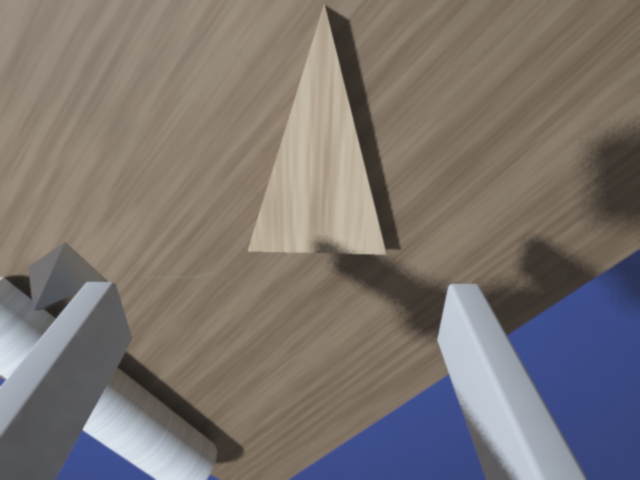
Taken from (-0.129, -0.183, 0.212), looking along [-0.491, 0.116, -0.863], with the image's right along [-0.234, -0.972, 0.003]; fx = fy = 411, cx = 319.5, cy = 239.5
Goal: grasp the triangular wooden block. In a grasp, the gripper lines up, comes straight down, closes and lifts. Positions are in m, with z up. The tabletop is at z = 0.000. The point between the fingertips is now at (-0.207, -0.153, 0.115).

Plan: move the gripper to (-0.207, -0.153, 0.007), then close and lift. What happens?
It's held firmly, and lifts cleanly.

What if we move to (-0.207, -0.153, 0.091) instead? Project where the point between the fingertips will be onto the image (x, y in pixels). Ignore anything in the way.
(289, 269)

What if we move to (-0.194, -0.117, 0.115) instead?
(157, 303)

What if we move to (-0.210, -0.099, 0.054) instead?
(180, 251)

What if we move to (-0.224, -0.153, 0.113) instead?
(298, 347)

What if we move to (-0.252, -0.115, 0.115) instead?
(217, 424)
